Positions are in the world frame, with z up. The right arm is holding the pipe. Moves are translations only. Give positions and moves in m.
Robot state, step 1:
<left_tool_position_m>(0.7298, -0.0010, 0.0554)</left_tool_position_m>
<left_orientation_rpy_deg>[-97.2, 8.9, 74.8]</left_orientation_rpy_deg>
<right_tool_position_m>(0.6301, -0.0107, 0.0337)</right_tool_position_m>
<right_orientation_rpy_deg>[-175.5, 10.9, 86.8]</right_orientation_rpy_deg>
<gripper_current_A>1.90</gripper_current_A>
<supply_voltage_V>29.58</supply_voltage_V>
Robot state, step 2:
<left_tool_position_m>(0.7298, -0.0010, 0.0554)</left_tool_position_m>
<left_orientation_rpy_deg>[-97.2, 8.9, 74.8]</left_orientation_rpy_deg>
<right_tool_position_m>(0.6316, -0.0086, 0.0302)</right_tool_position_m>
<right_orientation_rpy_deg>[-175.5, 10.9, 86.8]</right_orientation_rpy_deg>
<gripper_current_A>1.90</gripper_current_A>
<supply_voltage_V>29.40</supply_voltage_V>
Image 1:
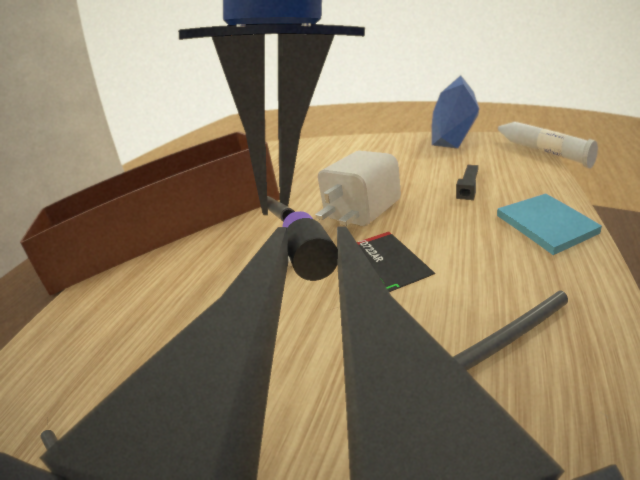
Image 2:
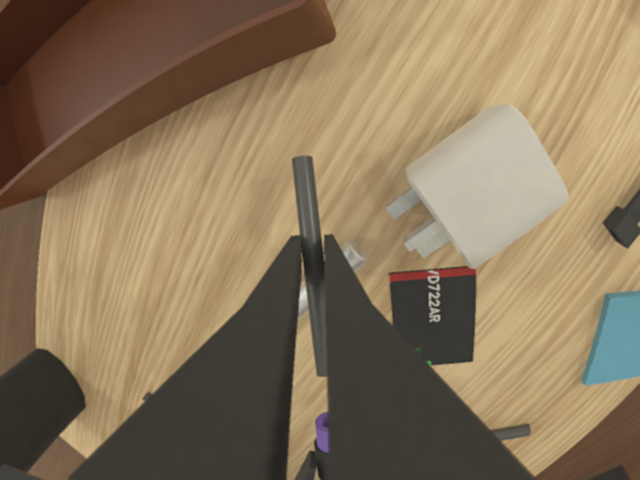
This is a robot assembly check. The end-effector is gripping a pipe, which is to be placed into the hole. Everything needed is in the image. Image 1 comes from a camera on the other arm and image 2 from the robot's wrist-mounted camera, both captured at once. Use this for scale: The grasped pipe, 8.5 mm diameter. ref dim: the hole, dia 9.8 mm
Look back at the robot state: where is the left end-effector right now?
(0.7298, -0.0010, 0.0554)
